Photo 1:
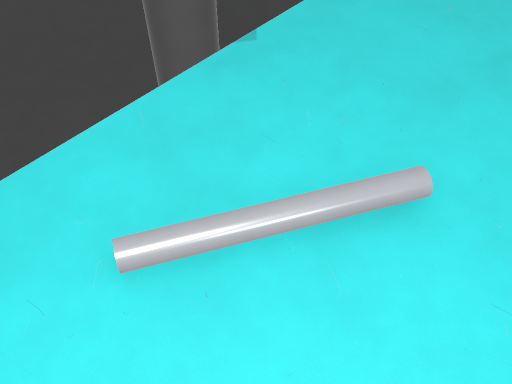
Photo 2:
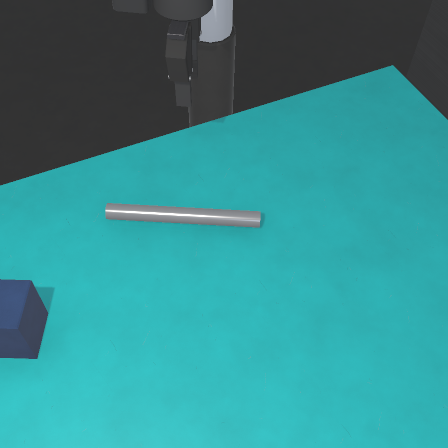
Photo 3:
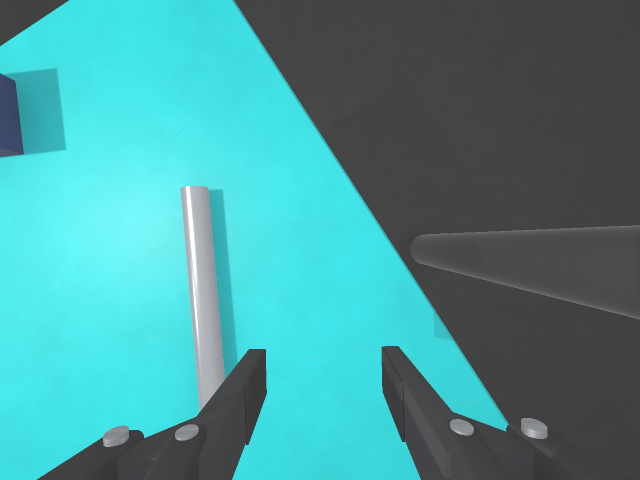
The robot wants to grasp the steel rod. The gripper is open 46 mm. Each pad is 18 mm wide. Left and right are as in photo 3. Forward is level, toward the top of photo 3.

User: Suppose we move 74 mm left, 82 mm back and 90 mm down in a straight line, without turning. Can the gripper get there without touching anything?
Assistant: Yes
